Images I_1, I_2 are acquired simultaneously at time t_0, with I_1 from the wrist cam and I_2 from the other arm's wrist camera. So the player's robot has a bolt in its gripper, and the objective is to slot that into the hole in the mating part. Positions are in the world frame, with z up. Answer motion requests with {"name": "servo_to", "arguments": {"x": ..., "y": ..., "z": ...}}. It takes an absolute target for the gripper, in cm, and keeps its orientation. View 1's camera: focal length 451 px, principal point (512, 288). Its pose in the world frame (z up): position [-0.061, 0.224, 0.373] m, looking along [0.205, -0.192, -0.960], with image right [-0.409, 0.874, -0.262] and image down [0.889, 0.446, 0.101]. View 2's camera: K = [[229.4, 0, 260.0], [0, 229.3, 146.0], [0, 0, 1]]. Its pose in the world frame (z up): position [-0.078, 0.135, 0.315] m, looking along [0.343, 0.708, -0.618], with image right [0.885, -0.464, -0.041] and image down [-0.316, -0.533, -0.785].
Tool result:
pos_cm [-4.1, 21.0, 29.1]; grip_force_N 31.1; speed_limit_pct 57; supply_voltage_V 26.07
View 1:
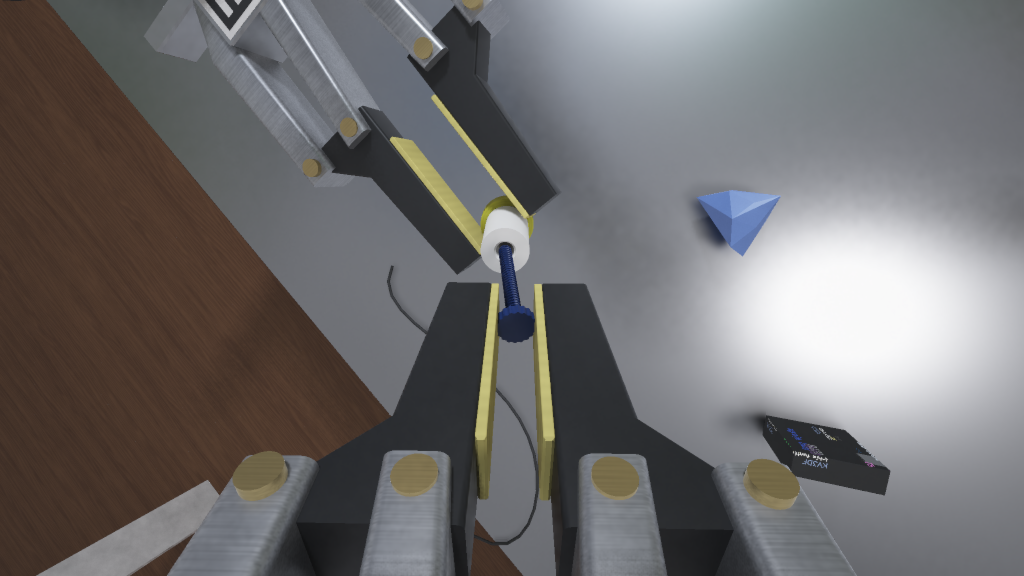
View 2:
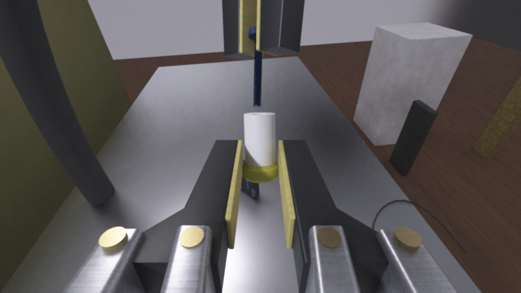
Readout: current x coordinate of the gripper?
-4.1 cm
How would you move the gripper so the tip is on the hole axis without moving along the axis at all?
{"name": "servo_to", "arguments": {"x": -4.0, "y": 21.0, "z": 29.1}}
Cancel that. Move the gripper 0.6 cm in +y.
{"name": "servo_to", "arguments": {"x": -4.1, "y": 21.6, "z": 29.1}}
